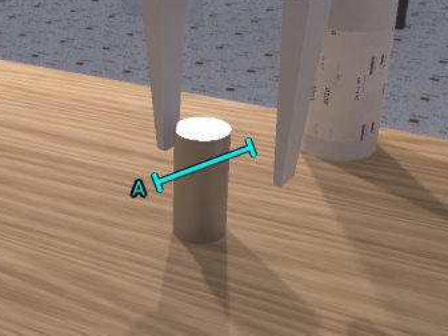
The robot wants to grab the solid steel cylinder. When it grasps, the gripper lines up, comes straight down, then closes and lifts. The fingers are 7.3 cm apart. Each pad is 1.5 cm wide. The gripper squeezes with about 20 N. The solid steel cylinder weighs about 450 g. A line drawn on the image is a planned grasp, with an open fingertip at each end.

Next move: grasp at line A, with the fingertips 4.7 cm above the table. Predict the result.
It's held firmly, and lifts cleanly.
